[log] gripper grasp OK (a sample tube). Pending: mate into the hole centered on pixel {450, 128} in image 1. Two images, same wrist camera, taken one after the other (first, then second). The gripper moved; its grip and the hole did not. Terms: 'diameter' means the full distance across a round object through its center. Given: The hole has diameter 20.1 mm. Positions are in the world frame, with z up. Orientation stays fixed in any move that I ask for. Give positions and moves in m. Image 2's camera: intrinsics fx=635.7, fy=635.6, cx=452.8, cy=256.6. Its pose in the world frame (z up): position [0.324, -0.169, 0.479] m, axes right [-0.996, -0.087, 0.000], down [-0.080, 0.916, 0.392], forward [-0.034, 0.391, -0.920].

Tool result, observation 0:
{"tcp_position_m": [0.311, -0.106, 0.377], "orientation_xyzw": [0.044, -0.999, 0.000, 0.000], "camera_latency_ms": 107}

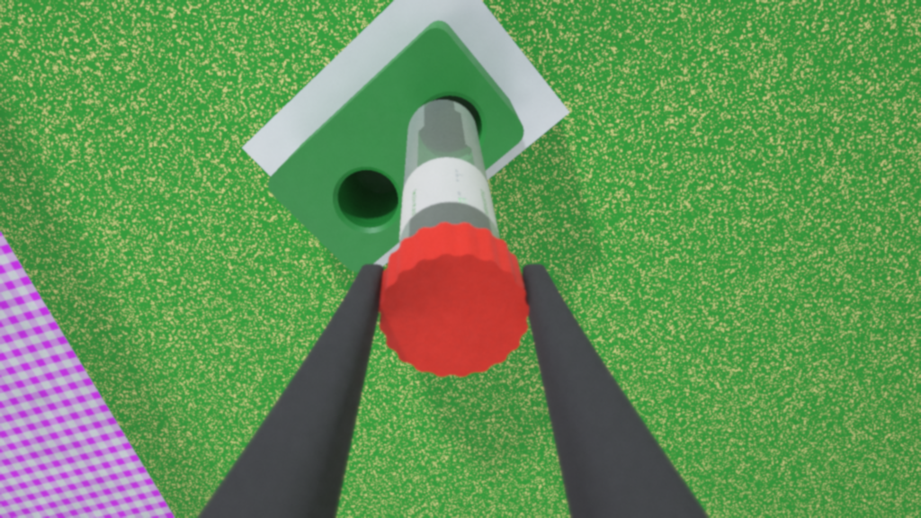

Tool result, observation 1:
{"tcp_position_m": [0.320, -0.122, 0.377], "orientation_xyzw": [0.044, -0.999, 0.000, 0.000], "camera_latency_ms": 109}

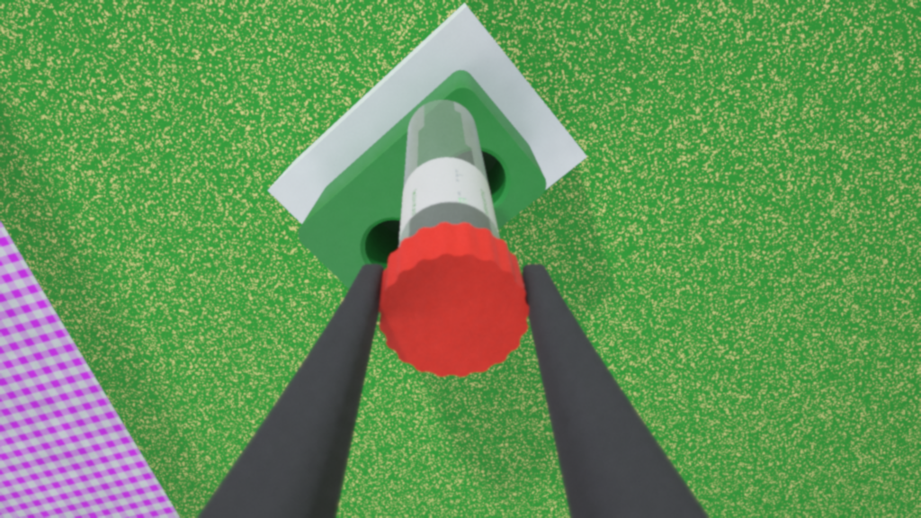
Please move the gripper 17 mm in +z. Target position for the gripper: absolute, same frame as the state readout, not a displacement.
[0.320, -0.122, 0.394]

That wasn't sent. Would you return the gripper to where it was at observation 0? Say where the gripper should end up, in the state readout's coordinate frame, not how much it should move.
[0.311, -0.106, 0.377]
